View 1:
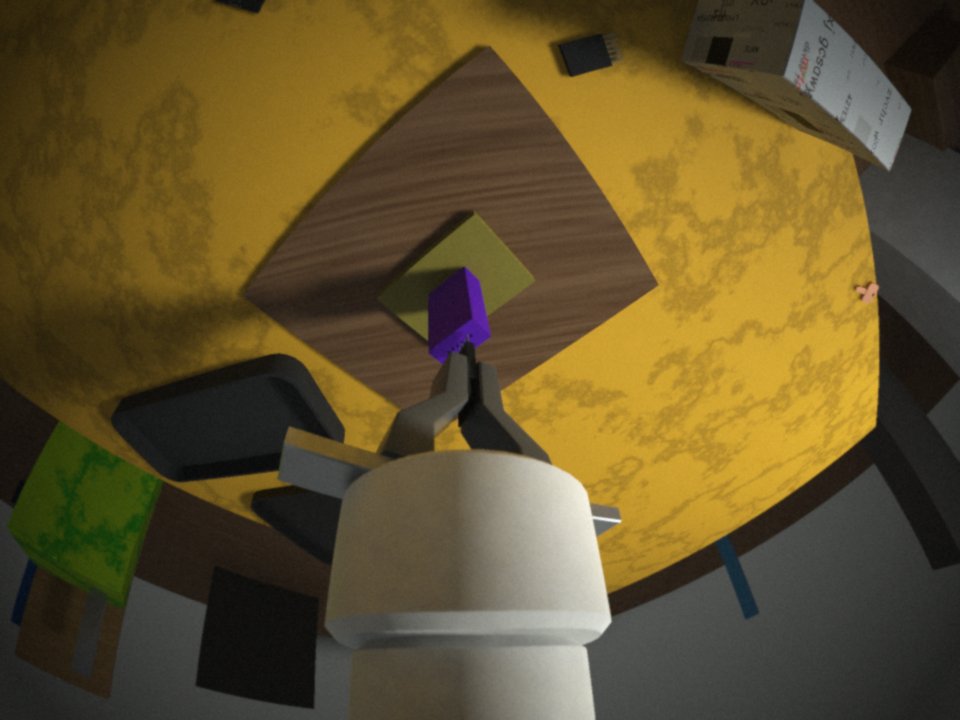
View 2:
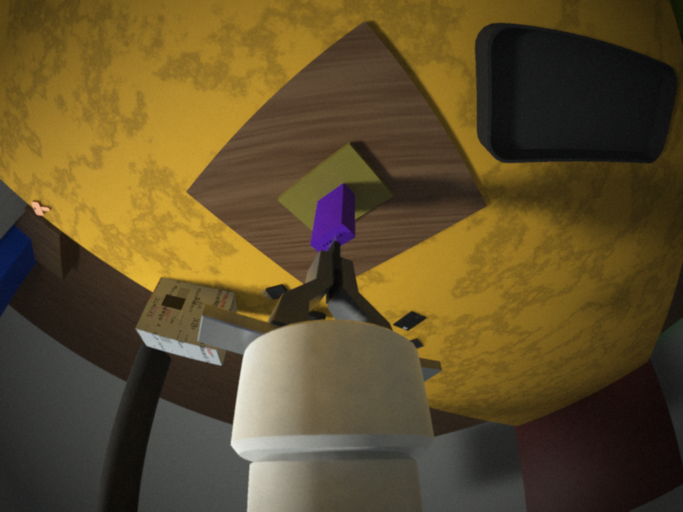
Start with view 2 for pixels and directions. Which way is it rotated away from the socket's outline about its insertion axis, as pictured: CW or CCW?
CCW
